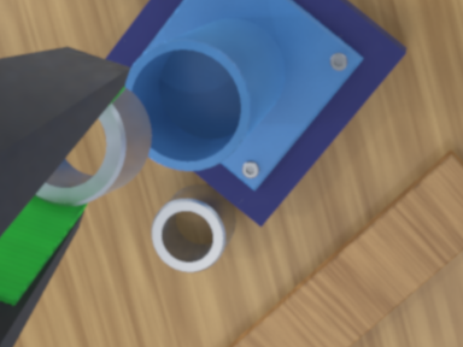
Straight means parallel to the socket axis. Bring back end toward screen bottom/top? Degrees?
Toward screen bottom, 8°

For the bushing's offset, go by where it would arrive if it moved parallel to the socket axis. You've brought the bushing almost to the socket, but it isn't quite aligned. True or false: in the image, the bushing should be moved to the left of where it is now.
False

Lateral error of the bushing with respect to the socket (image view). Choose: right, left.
Left

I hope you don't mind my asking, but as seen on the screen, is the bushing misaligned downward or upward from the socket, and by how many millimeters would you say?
Downward, 1.2 mm

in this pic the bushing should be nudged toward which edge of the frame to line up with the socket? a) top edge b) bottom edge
a
